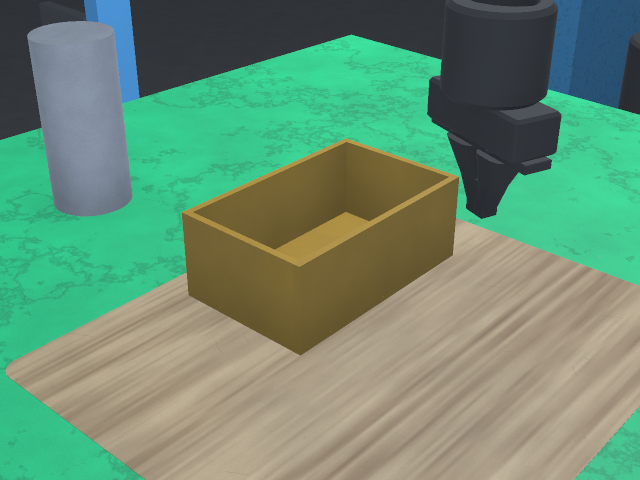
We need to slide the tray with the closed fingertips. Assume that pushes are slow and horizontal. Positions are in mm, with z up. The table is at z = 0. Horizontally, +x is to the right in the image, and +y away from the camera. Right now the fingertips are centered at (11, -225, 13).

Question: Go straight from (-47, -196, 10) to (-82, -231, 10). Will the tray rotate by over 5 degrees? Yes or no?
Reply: Yes
